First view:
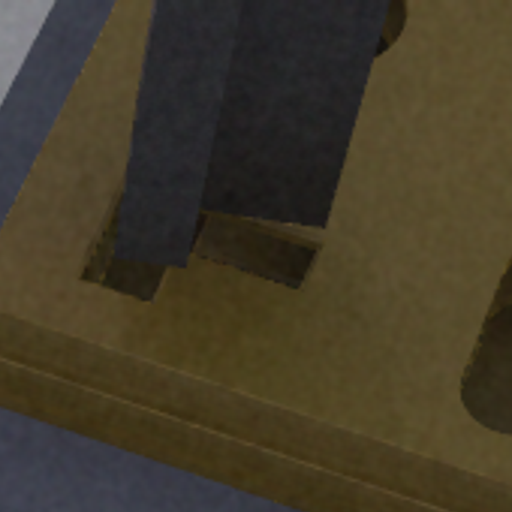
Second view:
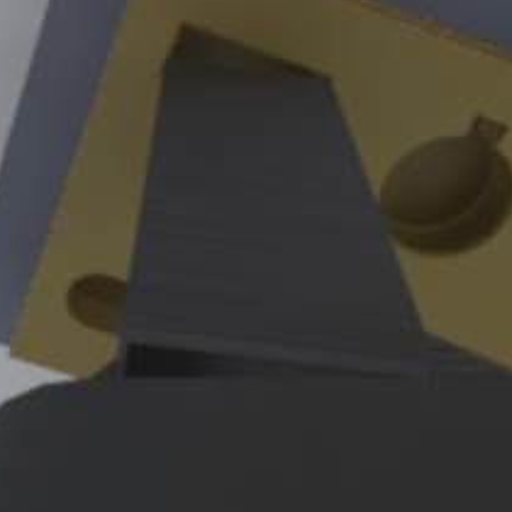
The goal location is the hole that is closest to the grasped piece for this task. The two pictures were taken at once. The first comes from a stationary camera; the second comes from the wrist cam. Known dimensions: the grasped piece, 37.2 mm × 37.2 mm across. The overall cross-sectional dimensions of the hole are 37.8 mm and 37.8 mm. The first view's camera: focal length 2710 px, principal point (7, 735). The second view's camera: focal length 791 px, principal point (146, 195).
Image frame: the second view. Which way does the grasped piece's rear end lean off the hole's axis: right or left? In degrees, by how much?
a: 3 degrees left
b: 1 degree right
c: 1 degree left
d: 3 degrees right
a

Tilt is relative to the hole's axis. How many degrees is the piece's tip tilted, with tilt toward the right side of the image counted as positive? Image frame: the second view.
3°

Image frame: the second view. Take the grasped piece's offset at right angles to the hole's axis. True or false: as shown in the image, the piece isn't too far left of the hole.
True

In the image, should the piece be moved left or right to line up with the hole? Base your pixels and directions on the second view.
Left

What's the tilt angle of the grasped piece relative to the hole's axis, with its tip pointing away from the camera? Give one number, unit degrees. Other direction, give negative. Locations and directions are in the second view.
-2

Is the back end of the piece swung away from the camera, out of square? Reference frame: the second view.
Yes

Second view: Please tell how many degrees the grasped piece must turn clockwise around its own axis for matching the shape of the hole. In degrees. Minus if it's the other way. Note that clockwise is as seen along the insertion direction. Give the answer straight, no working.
14

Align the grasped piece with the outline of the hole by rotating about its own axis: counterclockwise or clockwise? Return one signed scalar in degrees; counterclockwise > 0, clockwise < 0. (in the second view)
-14

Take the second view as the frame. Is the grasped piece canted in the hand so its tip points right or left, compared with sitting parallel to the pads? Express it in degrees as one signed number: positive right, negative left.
4

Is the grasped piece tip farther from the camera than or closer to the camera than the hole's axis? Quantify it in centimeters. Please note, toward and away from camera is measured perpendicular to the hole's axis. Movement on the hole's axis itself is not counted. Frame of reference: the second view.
Farther, 0.18 cm
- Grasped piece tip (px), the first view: (225, 193)
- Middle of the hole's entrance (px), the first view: (213, 230)
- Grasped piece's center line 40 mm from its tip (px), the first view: (258, 49)
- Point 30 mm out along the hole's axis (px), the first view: (228, 122)
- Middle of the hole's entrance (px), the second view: (226, 121)
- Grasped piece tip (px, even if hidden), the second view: (235, 140)
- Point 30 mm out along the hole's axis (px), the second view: (234, 170)
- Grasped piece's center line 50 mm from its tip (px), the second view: (241, 254)
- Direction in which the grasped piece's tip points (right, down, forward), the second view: [0.08, -0.47, 0.88]
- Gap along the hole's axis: 0.90 cm
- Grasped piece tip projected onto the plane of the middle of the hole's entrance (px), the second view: (232, 127)
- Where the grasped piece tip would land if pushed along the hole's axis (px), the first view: (221, 224)

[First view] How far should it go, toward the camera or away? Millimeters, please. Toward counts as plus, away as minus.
+1.8 mm

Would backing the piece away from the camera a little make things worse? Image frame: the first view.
Yes
